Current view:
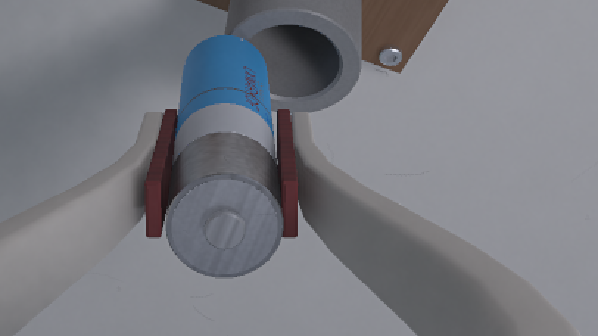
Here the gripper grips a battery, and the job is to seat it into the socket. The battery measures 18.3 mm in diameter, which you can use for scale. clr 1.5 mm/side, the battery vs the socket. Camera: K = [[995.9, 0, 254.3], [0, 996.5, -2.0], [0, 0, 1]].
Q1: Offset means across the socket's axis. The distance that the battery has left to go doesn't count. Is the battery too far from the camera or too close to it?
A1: Too far from the camera, by 2.3 mm.
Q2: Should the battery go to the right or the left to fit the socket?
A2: It should go to the right.
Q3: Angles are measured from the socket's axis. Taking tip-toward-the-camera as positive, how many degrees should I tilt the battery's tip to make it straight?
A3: 21 degrees
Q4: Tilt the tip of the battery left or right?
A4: Right
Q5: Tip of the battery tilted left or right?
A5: Left
